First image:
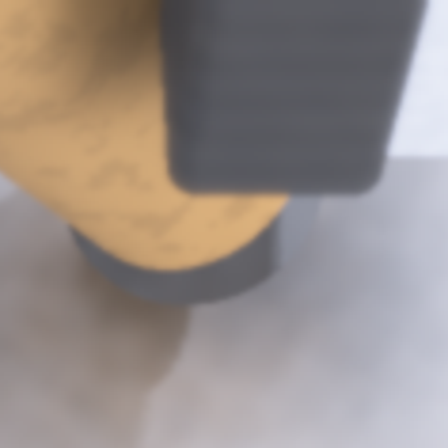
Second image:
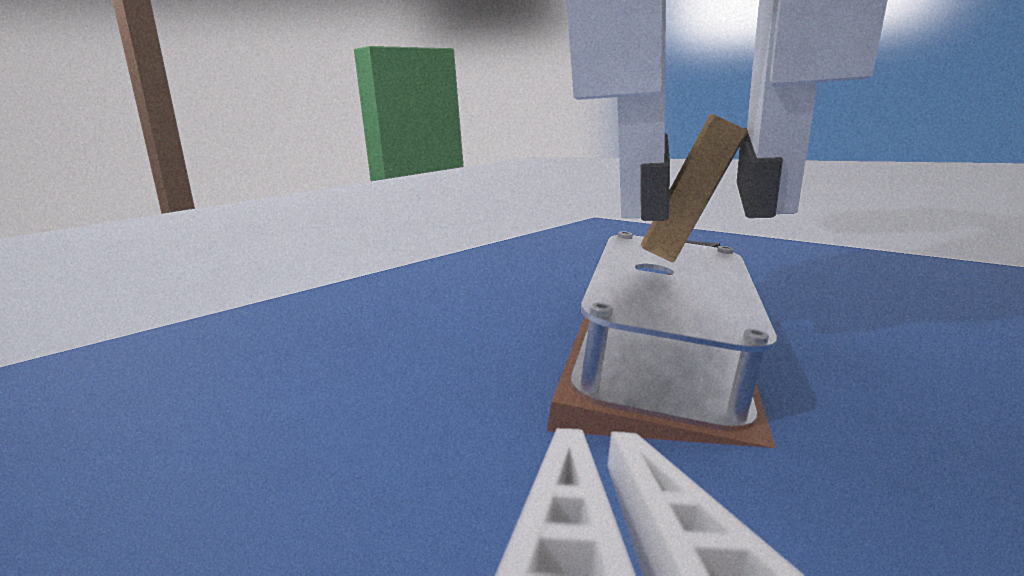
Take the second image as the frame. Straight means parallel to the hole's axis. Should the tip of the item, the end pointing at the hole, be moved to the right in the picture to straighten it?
Yes
